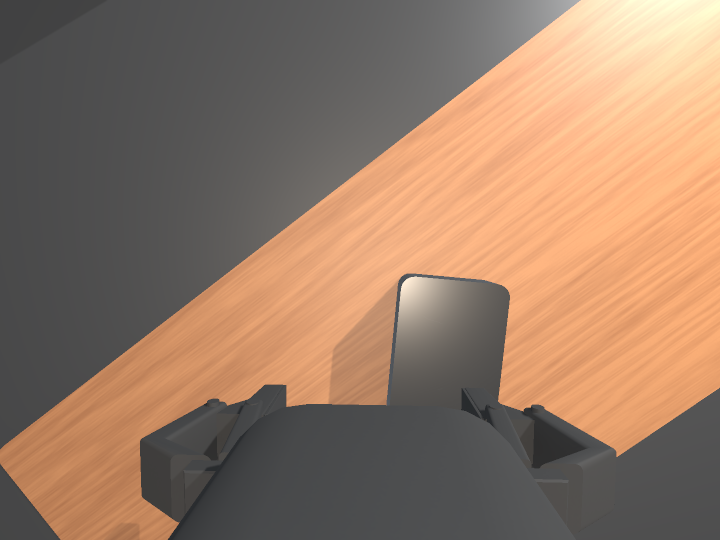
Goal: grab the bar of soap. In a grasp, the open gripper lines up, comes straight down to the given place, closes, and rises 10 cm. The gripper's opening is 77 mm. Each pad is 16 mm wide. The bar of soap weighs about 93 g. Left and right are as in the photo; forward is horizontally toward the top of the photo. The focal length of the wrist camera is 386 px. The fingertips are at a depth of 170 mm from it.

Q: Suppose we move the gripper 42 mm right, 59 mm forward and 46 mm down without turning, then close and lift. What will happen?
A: It slips out as the fingers close.

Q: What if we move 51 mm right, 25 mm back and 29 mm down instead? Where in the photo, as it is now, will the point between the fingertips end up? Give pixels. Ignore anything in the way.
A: [471, 430]

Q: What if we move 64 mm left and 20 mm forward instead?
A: [228, 357]

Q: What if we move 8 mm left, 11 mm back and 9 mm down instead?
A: [356, 418]

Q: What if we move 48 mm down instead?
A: [373, 369]
